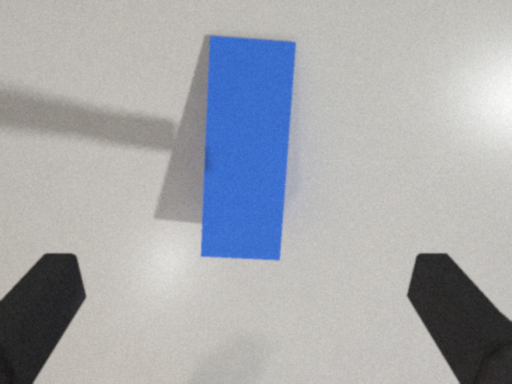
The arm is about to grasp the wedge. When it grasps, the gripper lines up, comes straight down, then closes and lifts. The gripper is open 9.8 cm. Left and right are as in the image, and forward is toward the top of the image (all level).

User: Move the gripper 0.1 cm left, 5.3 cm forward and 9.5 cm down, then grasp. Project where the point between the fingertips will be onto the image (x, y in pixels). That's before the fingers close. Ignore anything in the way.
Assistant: (245, 64)

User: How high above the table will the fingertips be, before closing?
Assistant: 0.9 cm

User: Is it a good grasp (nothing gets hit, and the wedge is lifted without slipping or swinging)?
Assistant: No

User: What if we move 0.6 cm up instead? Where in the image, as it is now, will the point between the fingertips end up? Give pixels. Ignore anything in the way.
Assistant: (248, 289)
